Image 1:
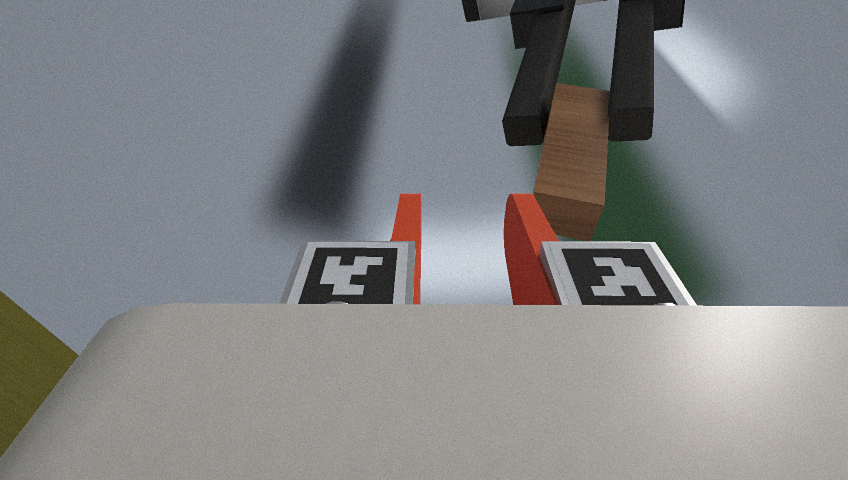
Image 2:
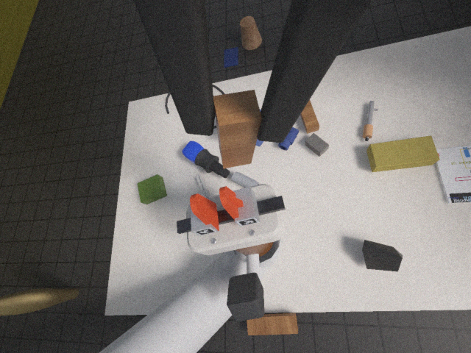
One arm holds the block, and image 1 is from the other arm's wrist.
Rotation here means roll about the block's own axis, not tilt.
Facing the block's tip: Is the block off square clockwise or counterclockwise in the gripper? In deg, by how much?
16.2° clockwise
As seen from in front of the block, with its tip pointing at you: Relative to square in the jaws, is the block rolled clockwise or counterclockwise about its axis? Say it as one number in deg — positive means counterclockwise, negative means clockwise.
-16.2
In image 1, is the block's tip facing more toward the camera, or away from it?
toward
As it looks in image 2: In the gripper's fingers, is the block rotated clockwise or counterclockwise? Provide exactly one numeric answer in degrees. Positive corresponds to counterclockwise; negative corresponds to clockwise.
16.2
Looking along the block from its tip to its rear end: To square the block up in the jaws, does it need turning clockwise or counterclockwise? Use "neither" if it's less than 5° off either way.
counterclockwise
